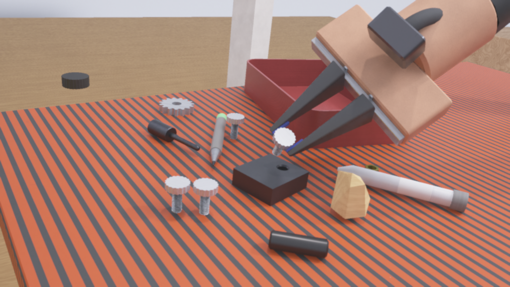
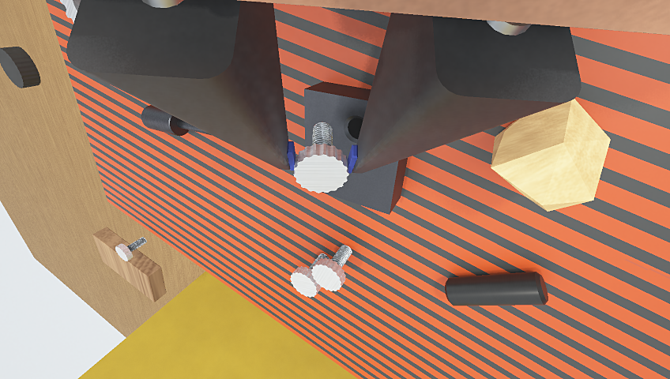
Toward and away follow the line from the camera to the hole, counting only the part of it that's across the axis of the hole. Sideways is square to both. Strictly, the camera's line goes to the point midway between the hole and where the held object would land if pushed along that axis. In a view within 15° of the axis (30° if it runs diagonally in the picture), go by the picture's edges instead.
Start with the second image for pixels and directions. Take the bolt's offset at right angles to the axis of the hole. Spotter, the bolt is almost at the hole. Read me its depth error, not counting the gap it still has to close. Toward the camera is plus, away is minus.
-7.0 mm

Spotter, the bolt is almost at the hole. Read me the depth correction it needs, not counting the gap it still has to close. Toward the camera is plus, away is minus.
+7.0 mm

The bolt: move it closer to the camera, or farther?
Closer

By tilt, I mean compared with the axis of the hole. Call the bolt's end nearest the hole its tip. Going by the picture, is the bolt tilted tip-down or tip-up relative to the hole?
tip-up

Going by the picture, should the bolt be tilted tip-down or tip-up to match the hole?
tip-down

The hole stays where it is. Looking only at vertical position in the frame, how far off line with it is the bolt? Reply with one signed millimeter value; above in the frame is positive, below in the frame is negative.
+7.9 mm

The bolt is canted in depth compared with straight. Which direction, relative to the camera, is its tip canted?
Away from the camera

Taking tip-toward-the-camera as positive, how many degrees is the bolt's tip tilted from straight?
-11.6 degrees
